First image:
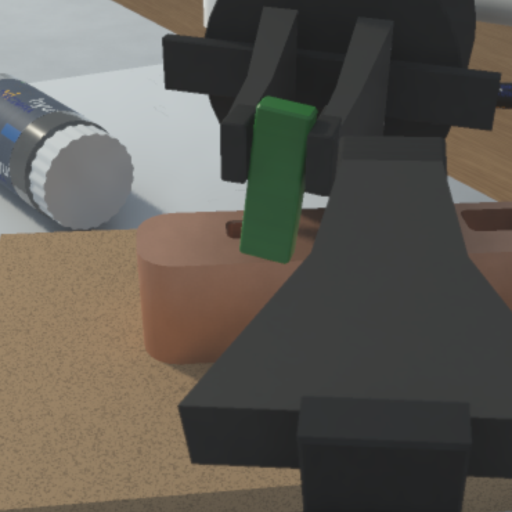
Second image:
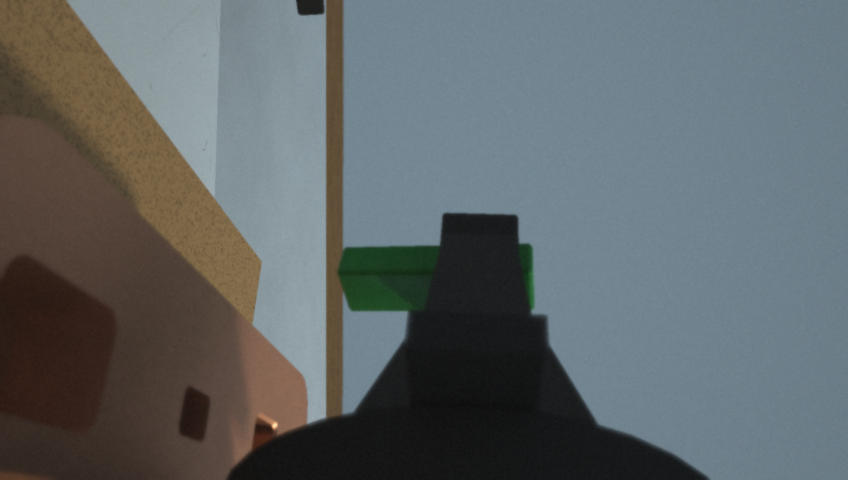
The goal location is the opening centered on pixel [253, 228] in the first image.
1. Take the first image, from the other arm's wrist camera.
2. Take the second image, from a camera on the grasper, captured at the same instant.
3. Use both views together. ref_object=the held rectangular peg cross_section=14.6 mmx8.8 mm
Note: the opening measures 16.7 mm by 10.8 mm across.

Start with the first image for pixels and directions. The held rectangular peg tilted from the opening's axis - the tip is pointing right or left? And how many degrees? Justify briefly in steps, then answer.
Tip at (266, 252)
30 mm back along its center line: (280, 155)
If it were straight, that would be at (268, 155)
The difference has a component of 12.4 px right
At about 3.8 px/mm, that's 12.4 / 3.8 = 3.3 mm
Its tail end leans asin(3.3 / 30) = 6° that way, so its tip points left
So: 6° left
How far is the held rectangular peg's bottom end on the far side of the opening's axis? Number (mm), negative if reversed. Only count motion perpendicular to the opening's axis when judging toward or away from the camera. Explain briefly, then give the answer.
The first image: tip at (266, 252), opening at (253, 228)
The second image: tip at (346, 279), opening at (264, 446)
Let g be the gap along the axis, d the offset away from the first image's camera, and s the offset to the right in the first image
s ≈ 4.1 mm
In the first image it looks -6.8 mm out along the axis: 0.87 g + 0.49 d = -6.8
In the second image it looks -38.5 mm across the axis (down is positive): 0.98 d - 0.21 s = -38.5
Solving: g = 13.8 mm, d = -38.4 mm
So: -38.4
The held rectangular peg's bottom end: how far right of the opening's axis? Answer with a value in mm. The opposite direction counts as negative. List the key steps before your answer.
Tip at (266, 252), opening at (253, 228)
Gap along the axis ≈ 14.1 mm
Pushed straight in, it lands at (266, 294)
Its miss has a component of 13.1 px right
Scale that way ≈ 3.23 px/mm
Offset = 13.1 / 3.23 = 4.1 mm
So: 4.1
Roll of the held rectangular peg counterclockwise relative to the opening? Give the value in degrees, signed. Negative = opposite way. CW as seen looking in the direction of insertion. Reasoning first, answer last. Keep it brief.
Across its tip, its midline runs from (244, 247) to (289, 258)
Matched to the opening, that would run from (243, 251) to (289, 253)
So it's rolled about 22° clockwise
So: -22
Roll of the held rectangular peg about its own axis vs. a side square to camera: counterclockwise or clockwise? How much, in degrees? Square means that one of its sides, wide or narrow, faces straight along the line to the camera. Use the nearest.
11° clockwise
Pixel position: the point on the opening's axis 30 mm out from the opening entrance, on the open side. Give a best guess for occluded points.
(254, 143)
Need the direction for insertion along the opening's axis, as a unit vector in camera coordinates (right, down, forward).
[-0.05, 0.82, 0.57]
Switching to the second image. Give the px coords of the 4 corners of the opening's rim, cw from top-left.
(257, 414), (277, 426), (271, 476), (249, 469)
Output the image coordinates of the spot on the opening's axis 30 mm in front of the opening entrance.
(402, 452)
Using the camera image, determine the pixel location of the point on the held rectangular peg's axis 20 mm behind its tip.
(429, 278)
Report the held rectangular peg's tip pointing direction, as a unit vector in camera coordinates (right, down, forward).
[-0.98, 0.02, 0.18]
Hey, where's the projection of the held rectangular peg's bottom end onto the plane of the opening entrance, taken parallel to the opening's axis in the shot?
(287, 277)
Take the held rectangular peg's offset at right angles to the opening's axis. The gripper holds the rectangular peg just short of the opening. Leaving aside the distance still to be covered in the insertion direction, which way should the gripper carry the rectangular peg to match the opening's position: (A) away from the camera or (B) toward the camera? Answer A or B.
B
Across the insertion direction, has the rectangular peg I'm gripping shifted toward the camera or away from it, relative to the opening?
It has shifted away from the camera.
